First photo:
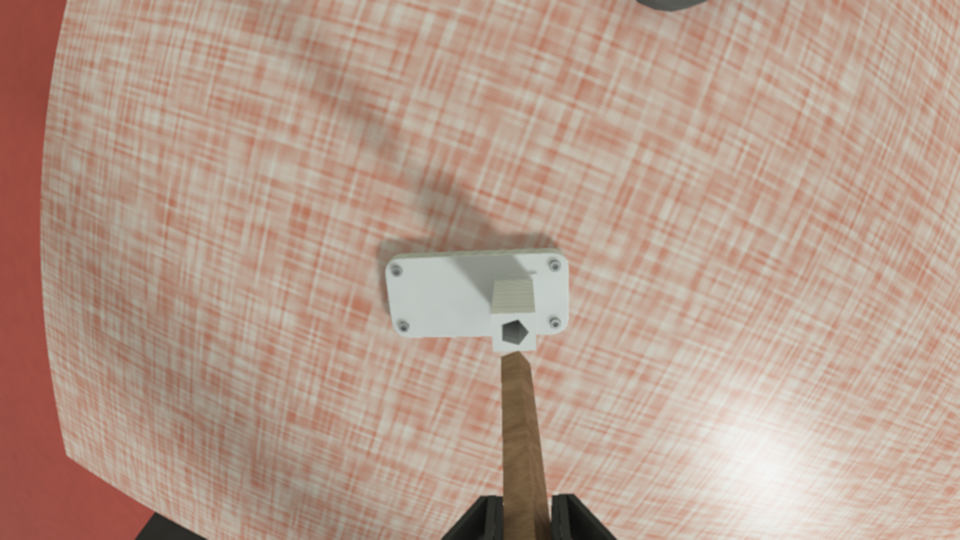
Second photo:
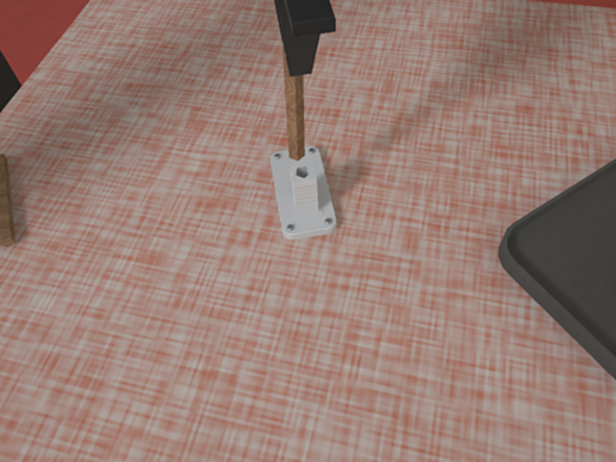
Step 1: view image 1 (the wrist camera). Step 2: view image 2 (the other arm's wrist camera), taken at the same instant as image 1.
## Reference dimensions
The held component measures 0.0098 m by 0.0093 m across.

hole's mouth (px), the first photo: [513, 332]
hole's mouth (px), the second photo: [303, 172]
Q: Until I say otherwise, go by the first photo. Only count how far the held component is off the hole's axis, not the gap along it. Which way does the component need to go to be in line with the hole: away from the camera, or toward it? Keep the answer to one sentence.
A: It needs to go toward the camera.
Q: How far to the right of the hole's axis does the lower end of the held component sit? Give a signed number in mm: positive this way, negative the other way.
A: 0
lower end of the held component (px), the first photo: [514, 363]
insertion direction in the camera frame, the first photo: [0.07, -0.33, 0.94]
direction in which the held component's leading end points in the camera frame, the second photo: [0.01, 0.54, 0.84]
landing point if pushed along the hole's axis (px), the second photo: [298, 172]
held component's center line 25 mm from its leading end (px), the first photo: [517, 406]
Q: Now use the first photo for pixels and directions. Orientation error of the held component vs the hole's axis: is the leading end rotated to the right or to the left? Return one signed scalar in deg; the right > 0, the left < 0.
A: -2
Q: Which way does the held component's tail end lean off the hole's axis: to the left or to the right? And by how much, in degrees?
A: 2° right
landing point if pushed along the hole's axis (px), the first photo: [514, 340]
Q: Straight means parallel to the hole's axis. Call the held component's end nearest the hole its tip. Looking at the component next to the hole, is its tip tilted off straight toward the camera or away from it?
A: Its tip is tilted off away from the camera.
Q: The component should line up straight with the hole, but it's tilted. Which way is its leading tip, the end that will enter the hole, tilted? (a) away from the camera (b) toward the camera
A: a
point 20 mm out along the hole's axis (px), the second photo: [301, 149]
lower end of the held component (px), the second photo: [296, 155]
